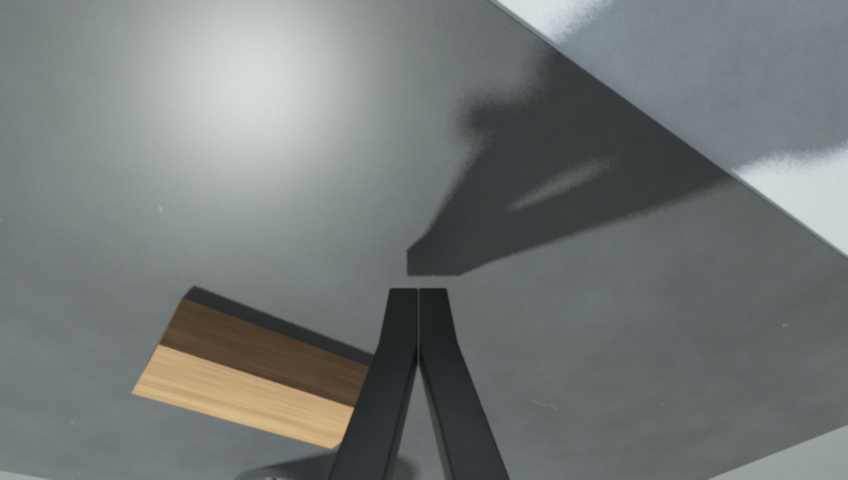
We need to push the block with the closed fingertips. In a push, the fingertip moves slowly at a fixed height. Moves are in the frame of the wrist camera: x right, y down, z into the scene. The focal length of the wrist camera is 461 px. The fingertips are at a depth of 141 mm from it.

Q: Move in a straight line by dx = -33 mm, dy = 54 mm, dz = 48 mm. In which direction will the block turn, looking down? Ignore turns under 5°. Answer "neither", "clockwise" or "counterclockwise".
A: clockwise

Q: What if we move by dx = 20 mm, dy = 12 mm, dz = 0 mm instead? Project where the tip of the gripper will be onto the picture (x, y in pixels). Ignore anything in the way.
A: (484, 339)

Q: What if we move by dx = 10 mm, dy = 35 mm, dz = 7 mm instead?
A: (449, 407)
